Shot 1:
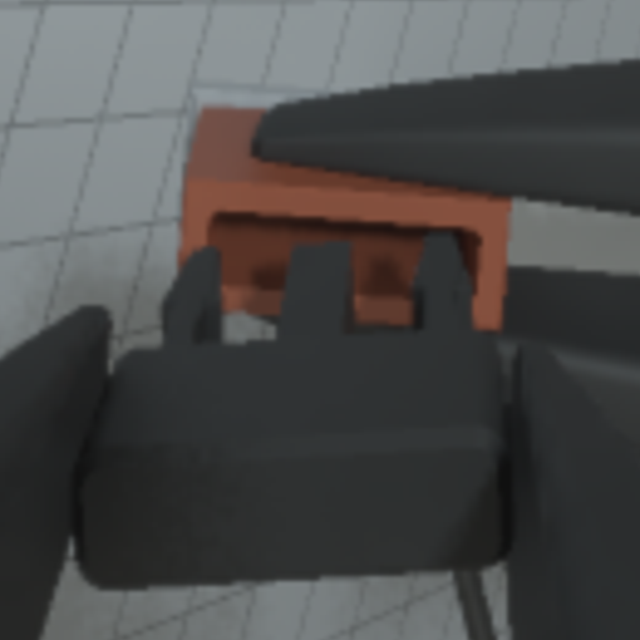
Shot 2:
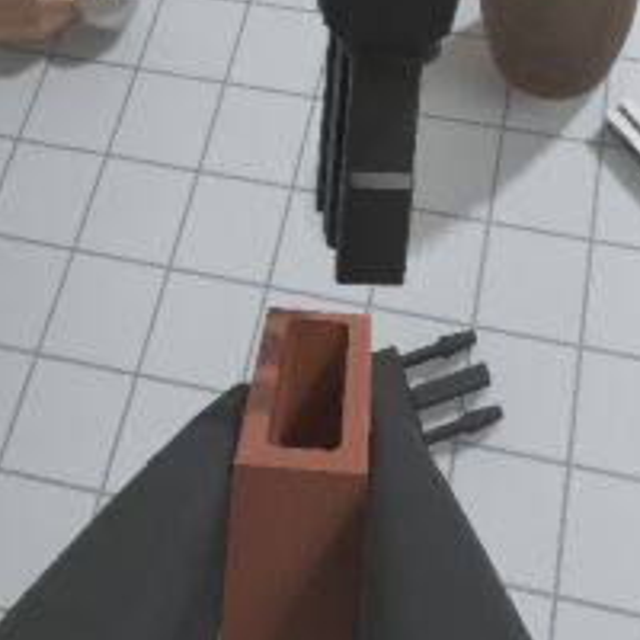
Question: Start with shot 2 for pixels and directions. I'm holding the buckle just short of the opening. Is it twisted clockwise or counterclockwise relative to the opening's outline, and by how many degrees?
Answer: Counterclockwise, 8 degrees.

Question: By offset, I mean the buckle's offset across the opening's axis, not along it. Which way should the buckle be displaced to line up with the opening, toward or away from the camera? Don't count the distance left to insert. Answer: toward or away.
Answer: toward

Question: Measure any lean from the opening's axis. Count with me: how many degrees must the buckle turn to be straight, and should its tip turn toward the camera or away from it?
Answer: 3 degrees, away from the camera.

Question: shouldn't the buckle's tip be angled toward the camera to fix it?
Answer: no

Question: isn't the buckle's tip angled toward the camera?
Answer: yes

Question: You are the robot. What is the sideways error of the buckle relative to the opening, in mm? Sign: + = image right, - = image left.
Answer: +4 mm

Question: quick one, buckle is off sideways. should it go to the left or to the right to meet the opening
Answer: to the left

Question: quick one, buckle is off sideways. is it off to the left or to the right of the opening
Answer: to the right

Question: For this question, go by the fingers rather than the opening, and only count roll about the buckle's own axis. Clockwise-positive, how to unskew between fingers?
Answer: +8°

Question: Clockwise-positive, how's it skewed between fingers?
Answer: -8°

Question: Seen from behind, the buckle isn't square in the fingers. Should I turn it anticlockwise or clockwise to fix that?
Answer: clockwise
